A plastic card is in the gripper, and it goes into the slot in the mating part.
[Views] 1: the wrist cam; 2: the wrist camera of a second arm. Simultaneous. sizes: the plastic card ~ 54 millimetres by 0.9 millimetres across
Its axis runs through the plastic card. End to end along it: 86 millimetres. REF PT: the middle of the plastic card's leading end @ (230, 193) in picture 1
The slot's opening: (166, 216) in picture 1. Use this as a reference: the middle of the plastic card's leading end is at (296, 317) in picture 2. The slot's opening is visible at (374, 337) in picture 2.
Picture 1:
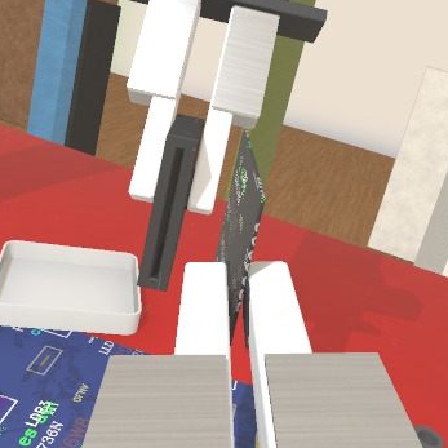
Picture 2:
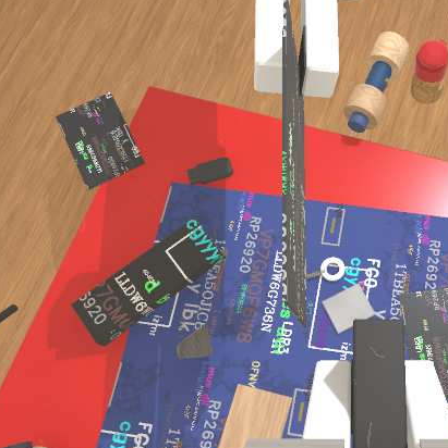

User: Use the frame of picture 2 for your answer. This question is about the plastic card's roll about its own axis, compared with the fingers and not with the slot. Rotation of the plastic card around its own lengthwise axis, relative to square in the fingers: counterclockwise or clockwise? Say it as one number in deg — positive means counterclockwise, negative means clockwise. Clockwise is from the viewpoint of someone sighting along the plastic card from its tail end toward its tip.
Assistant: -11

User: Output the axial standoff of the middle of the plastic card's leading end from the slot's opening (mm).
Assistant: 3.3 mm

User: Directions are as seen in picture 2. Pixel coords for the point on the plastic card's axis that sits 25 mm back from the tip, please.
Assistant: (296, 231)

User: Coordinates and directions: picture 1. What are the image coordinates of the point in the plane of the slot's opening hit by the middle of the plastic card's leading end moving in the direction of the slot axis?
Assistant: (230, 190)

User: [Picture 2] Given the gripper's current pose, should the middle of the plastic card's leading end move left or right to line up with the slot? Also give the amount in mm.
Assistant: right, 22.6 mm

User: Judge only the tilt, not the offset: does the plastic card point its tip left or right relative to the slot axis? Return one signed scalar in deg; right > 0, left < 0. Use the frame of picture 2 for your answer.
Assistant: +2

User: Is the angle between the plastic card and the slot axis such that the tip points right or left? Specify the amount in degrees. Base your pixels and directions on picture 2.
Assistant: right, 2°

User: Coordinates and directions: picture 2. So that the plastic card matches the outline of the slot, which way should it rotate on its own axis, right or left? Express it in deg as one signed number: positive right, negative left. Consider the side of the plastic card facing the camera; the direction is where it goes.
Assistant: -1

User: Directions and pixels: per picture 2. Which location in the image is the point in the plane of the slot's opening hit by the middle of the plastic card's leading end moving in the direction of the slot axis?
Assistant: (296, 329)

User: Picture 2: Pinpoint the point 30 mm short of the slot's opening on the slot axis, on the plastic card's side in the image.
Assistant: (373, 245)

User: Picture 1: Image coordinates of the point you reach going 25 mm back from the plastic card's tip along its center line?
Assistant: (231, 216)

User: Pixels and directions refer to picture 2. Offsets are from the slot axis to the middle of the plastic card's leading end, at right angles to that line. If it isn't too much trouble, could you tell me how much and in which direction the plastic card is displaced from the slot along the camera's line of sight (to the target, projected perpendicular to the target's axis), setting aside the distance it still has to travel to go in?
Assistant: 15.0 mm toward the camera

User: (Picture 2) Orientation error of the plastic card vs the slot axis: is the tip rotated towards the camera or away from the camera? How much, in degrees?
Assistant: away, 3°

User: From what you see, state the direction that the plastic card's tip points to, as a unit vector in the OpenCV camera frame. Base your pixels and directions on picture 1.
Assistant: [-0.04, -0.23, 0.97]

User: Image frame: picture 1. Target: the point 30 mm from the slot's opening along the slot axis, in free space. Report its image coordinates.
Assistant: (155, 249)
